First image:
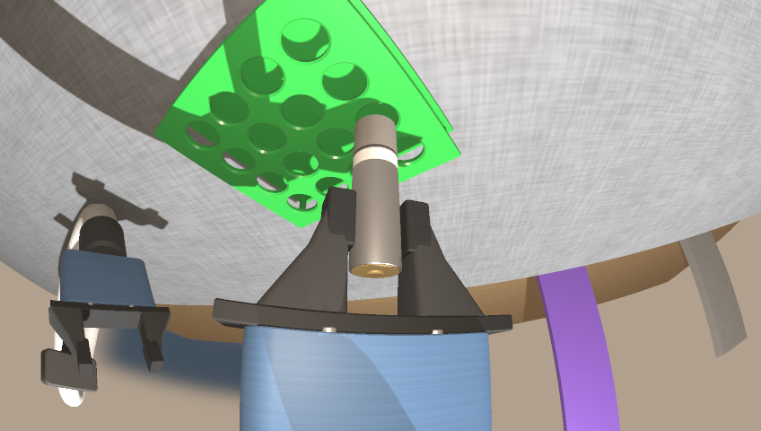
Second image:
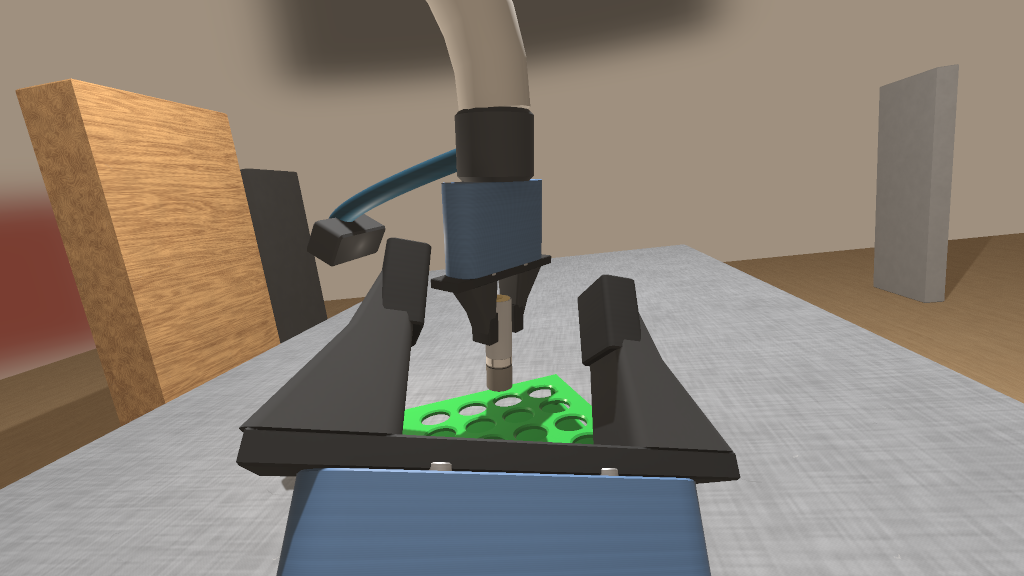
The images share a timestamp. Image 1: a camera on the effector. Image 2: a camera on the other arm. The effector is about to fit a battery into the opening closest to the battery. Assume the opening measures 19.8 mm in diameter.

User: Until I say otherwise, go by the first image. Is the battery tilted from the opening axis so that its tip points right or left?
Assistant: right
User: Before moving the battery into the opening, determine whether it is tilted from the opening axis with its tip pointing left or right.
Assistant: right
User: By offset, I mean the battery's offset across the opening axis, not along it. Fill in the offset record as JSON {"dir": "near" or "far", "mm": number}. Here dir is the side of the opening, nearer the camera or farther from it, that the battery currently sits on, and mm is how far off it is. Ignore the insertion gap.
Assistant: {"dir": "near", "mm": 4}
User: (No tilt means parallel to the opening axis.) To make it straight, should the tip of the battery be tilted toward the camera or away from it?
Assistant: The tip should be tilted 7° away from the camera.
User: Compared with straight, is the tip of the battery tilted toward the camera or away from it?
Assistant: The tip is tilted 7° toward the camera.
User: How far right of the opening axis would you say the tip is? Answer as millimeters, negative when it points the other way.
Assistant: -2
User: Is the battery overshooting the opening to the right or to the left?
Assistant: left
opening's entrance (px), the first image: (378, 120)
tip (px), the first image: (375, 128)
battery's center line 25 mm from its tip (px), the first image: (375, 174)
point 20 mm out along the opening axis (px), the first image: (380, 148)
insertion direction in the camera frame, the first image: [-0.03, -0.83, 0.56]
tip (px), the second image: (499, 385)
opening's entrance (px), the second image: (507, 399)
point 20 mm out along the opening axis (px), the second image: (504, 373)
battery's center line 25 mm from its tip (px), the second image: (498, 353)
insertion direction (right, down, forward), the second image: [0.12, 0.97, 0.19]
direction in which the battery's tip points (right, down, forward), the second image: [0.01, 0.96, 0.26]
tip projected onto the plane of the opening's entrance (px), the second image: (501, 400)
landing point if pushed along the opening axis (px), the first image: (374, 113)
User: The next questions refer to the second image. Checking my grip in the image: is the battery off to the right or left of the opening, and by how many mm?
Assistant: Left, 5 mm
